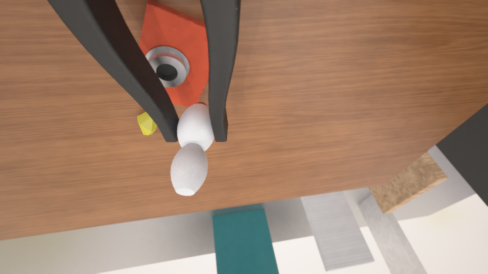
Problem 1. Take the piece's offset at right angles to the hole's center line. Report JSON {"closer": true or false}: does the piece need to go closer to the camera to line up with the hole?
{"closer": true}
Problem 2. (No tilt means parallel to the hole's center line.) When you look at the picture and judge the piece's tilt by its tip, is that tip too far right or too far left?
The tip is too far right.
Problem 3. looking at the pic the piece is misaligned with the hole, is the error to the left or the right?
to the right
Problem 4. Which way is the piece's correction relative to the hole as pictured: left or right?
Left
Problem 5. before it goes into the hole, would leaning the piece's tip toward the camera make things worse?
yes
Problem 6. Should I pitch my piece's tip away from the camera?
Yes.
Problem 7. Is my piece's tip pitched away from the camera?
No.
